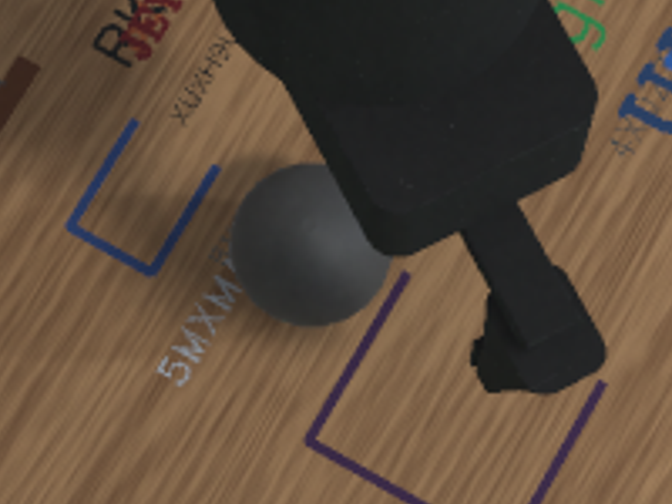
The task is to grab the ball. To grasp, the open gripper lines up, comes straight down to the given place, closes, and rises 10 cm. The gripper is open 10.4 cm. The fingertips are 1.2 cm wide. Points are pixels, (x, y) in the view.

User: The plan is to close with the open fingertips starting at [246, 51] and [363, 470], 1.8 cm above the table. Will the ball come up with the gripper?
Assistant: Yes.
